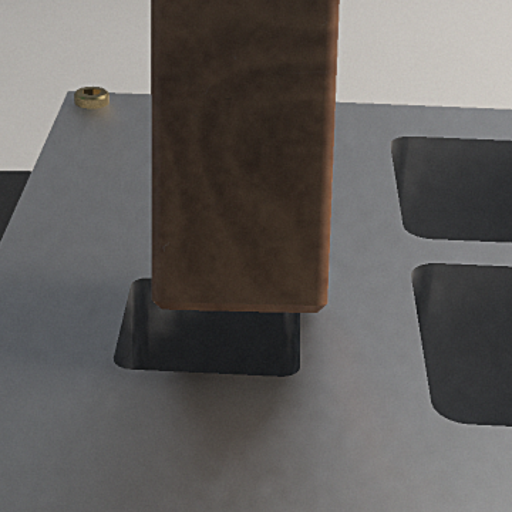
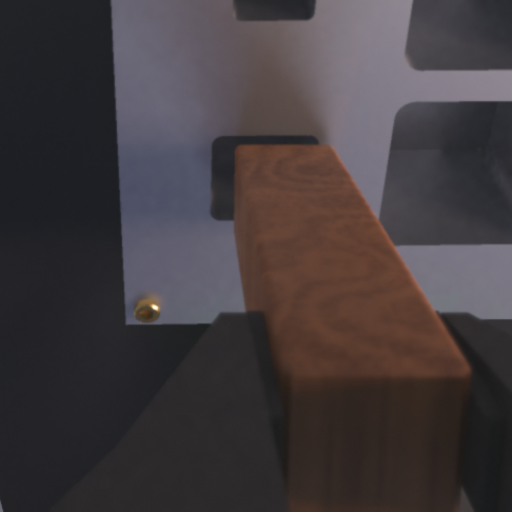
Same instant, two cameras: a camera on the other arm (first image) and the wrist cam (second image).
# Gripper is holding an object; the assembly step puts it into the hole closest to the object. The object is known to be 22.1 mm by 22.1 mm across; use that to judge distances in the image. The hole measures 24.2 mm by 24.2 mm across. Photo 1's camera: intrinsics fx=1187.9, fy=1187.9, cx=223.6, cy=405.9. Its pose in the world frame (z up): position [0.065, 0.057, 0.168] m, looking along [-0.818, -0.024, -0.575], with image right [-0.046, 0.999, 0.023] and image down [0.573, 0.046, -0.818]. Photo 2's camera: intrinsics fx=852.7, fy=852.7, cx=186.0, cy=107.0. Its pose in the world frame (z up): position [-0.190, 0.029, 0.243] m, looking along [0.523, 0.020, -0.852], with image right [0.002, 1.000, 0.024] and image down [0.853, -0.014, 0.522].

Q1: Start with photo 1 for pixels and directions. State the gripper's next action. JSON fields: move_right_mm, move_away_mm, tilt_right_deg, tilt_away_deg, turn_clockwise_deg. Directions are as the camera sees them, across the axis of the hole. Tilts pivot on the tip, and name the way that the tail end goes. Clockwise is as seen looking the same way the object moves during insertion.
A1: {"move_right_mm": -4.0, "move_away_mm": 0.0, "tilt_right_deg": 1, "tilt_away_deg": -19, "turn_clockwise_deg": 0}
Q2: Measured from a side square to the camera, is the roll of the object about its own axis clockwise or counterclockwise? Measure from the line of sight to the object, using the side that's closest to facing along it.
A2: clockwise
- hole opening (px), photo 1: [211, 324]
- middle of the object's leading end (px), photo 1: [241, 296]
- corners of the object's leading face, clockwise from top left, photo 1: [174, 281], [313, 284], [317, 313], [160, 309]
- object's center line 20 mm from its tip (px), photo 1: [244, 143]
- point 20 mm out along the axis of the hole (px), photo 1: [213, 187]
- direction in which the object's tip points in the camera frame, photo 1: [-0.01, 0.96, 0.28]
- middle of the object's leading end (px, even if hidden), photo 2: [282, 190]
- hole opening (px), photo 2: [263, 179]
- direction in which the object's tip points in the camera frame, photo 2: [0.00, -0.22, 0.97]
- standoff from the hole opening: 4.5 mm
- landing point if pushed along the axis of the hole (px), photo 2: [280, 178]
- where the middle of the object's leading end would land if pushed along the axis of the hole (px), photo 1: [240, 324]
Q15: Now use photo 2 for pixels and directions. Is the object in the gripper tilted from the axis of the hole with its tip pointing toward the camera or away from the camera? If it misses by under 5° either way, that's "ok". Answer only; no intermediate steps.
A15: away
